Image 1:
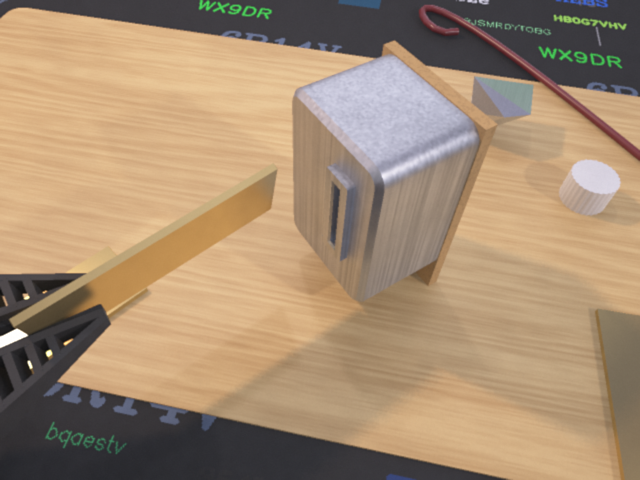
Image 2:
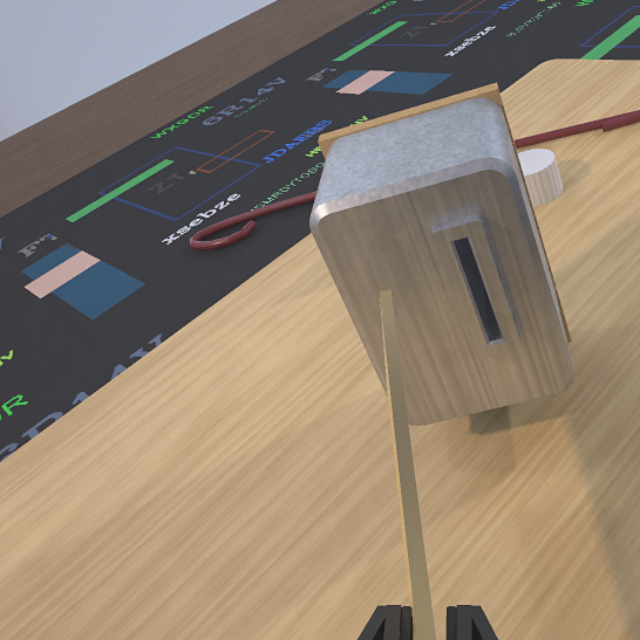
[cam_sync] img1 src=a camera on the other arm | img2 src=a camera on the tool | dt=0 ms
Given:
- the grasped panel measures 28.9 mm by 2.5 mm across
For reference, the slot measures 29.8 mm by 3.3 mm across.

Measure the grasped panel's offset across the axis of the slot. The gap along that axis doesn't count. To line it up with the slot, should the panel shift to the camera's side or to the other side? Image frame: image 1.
the camera's side

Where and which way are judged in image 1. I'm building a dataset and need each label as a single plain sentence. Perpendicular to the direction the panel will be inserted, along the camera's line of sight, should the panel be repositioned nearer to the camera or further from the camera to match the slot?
It should be repositioned nearer to the camera.

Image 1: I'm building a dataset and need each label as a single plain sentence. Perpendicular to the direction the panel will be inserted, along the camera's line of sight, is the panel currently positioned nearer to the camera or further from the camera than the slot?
It is positioned further from the camera.

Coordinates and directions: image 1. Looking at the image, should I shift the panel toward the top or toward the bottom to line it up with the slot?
Shift it toward the bottom of the image.

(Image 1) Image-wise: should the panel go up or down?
Down

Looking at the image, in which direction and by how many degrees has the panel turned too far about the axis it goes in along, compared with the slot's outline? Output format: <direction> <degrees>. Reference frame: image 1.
clockwise 16

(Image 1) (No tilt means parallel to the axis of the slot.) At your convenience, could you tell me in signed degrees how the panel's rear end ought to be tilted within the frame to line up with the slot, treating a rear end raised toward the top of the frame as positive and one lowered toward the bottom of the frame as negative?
+7°

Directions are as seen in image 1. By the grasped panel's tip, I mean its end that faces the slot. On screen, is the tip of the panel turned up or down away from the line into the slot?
up
